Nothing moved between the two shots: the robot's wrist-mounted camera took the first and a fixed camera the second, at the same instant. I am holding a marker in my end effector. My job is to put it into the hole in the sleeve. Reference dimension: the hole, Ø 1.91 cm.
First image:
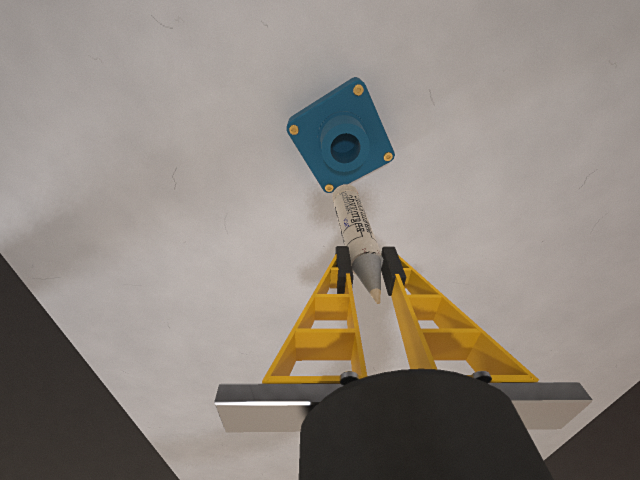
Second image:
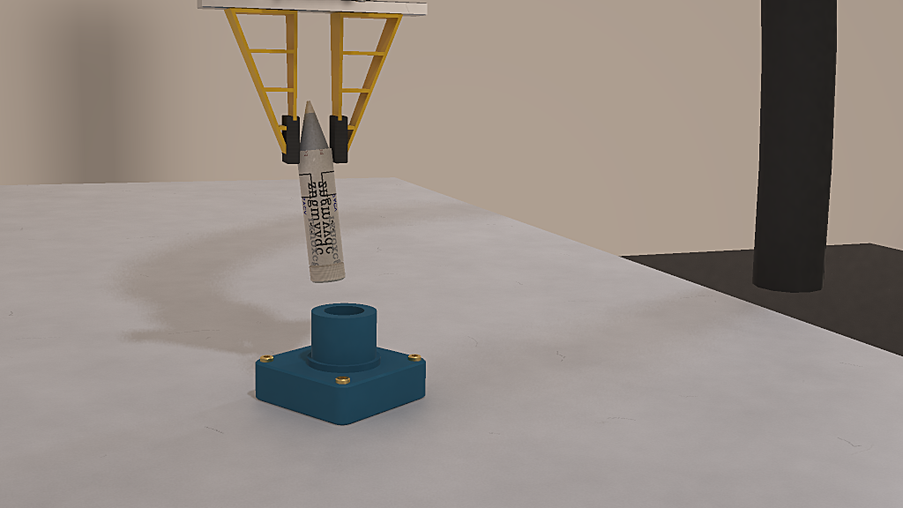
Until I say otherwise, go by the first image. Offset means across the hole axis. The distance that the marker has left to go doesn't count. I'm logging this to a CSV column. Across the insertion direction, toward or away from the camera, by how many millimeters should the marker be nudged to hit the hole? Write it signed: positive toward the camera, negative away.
27
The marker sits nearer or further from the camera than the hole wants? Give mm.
Further, 27 mm.
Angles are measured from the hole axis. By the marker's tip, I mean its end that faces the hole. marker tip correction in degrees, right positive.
3
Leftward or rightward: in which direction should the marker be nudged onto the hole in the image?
Rightward
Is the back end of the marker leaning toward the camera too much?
No
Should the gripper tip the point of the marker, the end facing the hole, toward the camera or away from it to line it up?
Away from it
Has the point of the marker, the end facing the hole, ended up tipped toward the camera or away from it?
Toward the camera
